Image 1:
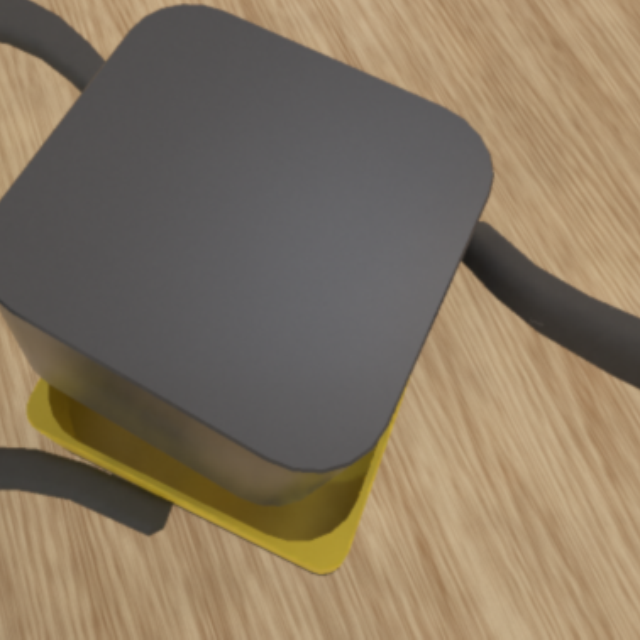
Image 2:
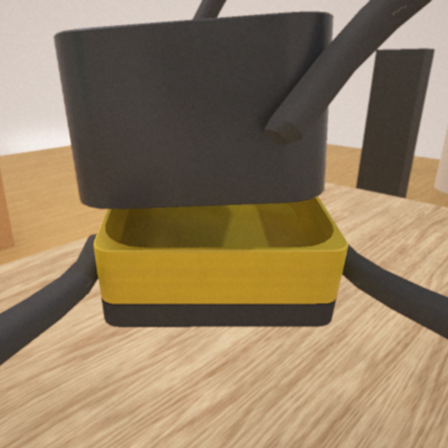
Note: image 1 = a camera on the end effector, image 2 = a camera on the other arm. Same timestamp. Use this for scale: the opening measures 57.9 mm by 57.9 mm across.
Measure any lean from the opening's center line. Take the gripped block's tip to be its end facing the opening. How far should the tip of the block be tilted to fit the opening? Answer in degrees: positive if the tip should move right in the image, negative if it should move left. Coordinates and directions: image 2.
-3.8°
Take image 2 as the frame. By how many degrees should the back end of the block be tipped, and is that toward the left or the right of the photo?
3.8°, toward the right.
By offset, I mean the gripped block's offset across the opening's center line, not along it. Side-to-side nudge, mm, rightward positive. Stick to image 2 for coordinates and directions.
3 mm
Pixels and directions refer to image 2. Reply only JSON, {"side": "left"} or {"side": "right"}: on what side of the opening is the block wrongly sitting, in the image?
{"side": "left"}
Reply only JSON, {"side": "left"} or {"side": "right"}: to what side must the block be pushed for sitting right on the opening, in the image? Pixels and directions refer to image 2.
{"side": "right"}
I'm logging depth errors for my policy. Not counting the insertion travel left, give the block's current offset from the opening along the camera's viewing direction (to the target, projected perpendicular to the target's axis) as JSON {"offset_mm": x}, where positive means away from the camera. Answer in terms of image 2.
{"offset_mm": -4}
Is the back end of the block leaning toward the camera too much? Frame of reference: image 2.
No
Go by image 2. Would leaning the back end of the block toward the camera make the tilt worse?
No
